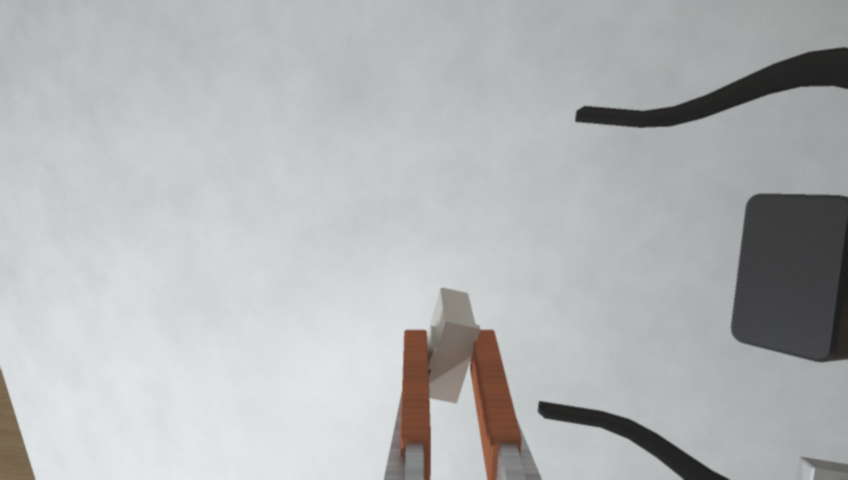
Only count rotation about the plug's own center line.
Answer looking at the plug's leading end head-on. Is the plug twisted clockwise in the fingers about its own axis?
no
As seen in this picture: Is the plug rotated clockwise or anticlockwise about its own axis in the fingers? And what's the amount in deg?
clockwise, 14°
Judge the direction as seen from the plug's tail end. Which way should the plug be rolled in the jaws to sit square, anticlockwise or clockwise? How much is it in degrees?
anticlockwise, 14°
